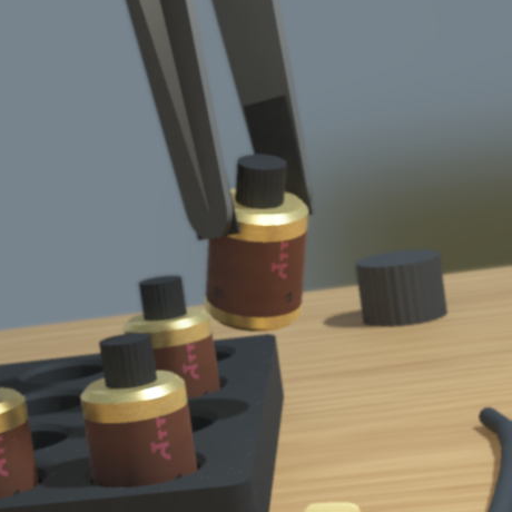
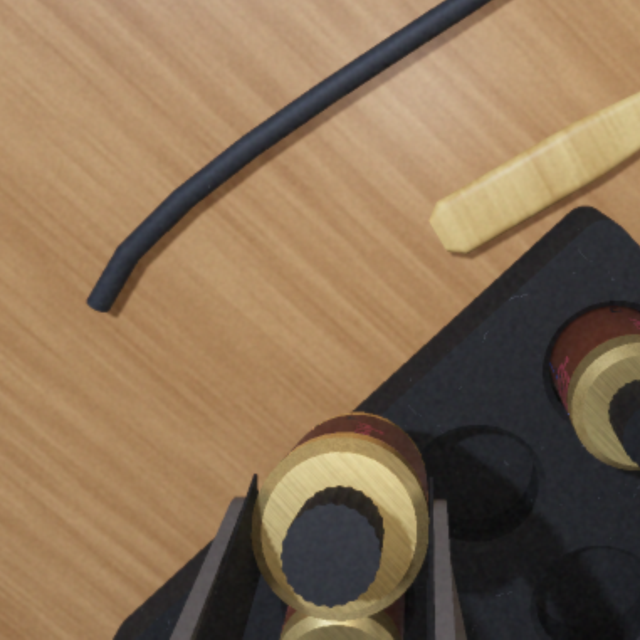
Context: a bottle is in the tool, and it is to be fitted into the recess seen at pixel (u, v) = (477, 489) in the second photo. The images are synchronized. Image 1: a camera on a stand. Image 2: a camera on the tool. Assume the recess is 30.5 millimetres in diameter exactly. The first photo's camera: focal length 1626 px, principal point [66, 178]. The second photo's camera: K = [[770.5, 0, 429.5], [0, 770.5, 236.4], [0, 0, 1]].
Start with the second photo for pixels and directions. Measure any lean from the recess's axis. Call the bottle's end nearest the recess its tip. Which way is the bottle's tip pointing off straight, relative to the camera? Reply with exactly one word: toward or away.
away

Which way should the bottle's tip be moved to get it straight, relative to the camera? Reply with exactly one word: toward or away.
toward

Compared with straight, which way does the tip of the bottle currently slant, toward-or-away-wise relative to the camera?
Away from the camera

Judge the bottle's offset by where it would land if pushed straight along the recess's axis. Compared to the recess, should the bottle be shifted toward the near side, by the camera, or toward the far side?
Toward the far side, 17.2 mm.

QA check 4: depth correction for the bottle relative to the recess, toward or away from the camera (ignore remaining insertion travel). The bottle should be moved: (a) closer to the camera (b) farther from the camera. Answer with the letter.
b

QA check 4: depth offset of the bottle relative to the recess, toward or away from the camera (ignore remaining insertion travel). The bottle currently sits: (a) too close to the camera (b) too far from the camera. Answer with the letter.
a

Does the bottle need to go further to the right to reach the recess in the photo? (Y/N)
Y

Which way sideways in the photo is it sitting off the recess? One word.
left
